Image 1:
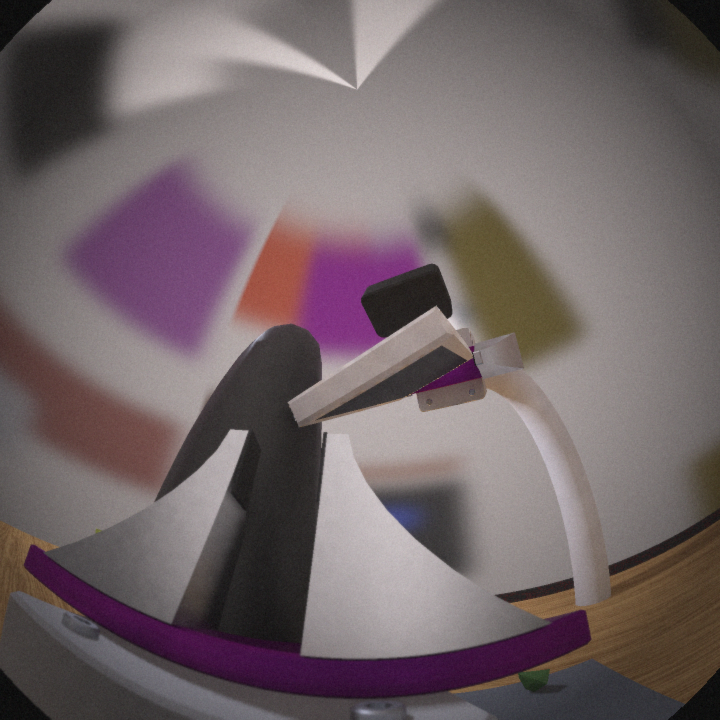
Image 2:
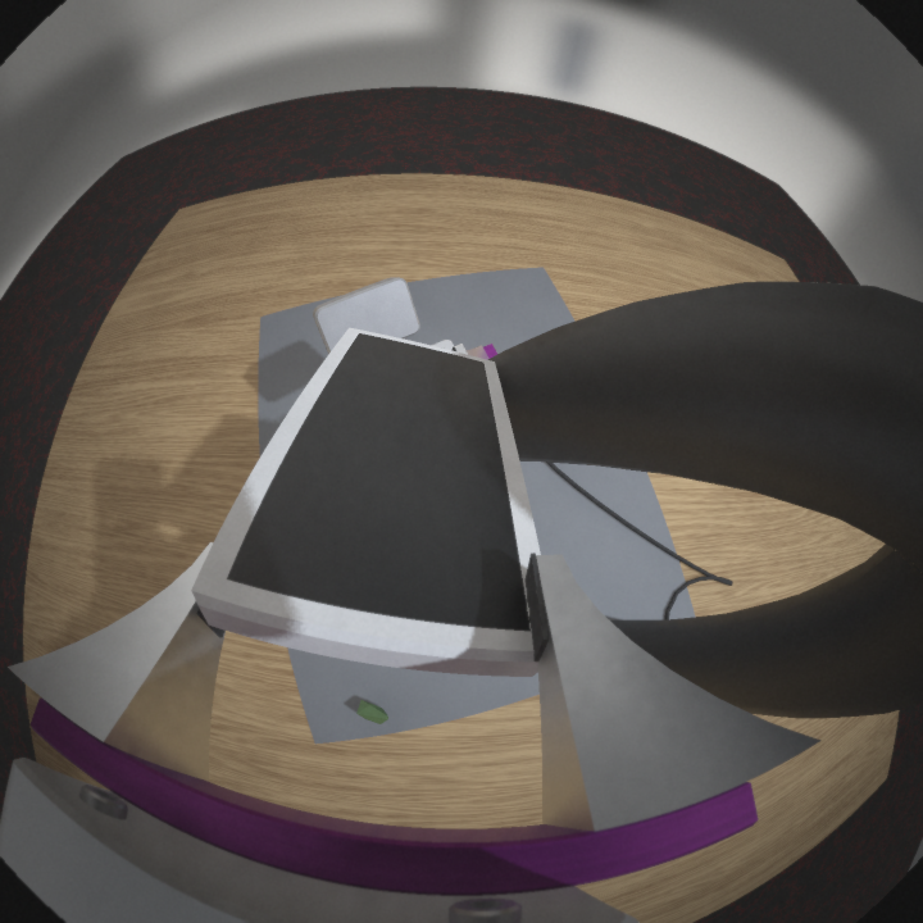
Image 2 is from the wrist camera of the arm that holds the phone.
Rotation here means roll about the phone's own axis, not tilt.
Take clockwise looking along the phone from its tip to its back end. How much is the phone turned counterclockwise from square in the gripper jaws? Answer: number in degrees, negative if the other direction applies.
16
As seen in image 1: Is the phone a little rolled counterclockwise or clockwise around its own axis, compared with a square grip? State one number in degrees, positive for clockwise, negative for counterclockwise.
-16
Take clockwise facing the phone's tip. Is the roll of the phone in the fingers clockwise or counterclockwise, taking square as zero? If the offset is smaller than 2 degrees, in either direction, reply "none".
Counterclockwise
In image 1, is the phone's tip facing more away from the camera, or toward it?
Toward
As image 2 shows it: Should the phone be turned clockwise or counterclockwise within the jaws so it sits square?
Counterclockwise
